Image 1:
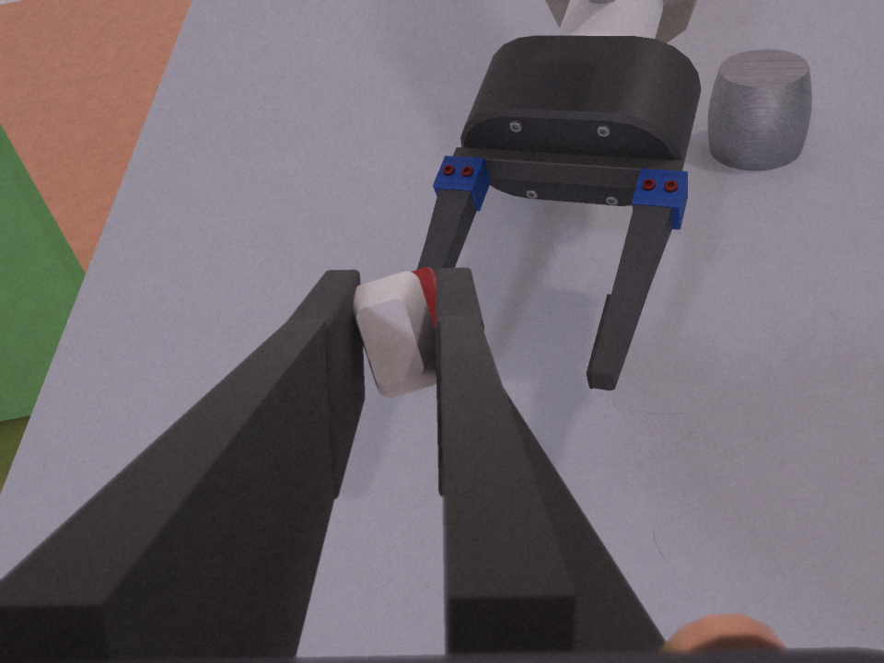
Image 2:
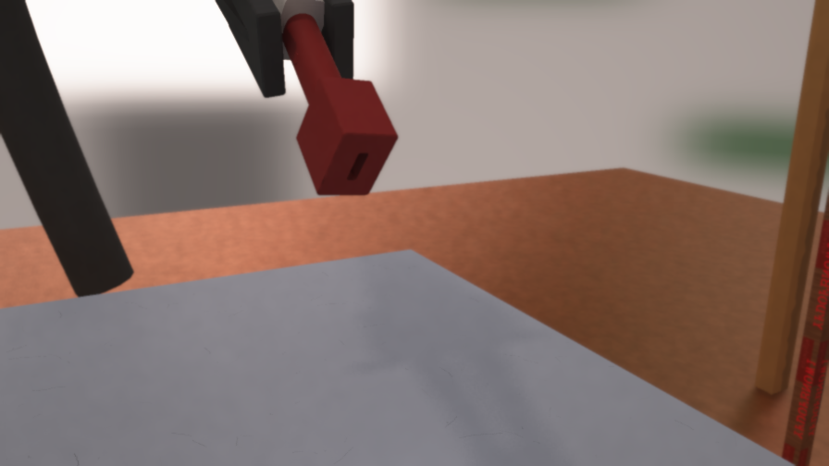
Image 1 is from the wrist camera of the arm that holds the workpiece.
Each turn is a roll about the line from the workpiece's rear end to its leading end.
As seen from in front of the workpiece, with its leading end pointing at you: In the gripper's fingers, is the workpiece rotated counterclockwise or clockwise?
Clockwise
